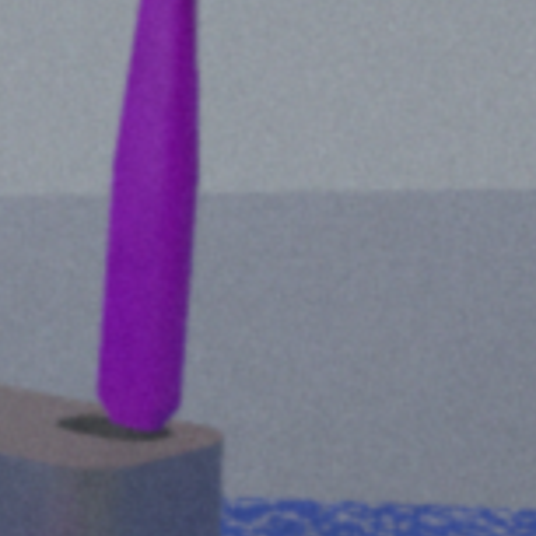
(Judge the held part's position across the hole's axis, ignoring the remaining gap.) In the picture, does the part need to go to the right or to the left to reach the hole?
It needs to go to the left.

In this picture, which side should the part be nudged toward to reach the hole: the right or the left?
It should be nudged toward the left.

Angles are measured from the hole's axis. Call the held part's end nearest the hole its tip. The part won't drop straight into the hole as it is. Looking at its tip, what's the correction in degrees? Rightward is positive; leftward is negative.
+3°

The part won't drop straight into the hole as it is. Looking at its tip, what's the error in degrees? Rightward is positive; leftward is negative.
-3°

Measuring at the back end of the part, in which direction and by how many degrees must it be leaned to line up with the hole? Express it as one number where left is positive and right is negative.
+3°

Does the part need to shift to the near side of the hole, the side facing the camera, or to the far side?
far

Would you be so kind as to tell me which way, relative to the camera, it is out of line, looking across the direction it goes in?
Toward the camera
